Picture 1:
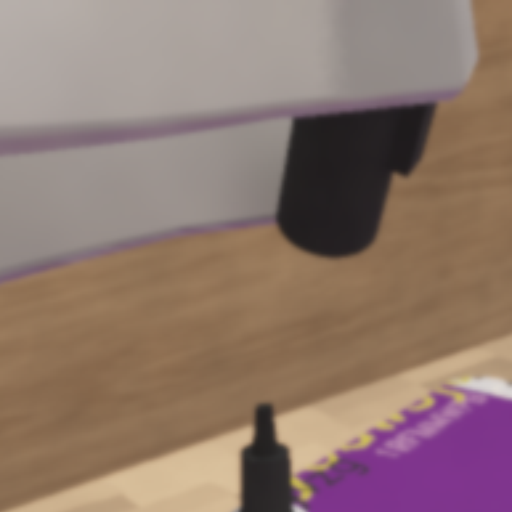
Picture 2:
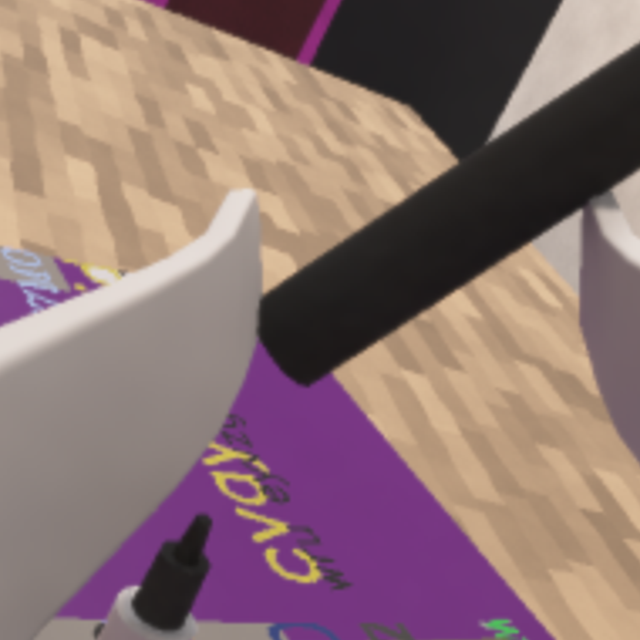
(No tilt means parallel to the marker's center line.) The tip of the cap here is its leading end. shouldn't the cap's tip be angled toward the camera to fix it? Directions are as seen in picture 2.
no

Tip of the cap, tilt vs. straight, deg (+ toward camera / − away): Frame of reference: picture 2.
2°

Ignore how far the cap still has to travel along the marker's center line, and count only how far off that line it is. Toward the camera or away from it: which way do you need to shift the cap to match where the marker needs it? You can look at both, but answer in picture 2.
Toward

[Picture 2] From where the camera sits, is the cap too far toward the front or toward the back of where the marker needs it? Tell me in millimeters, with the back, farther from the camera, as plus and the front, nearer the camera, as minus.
+8 mm

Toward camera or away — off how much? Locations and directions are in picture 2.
8 mm away from the camera.

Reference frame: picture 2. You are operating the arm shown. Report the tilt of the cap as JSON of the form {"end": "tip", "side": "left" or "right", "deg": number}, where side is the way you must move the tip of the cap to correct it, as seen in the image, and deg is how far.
{"end": "tip", "side": "right", "deg": 28}
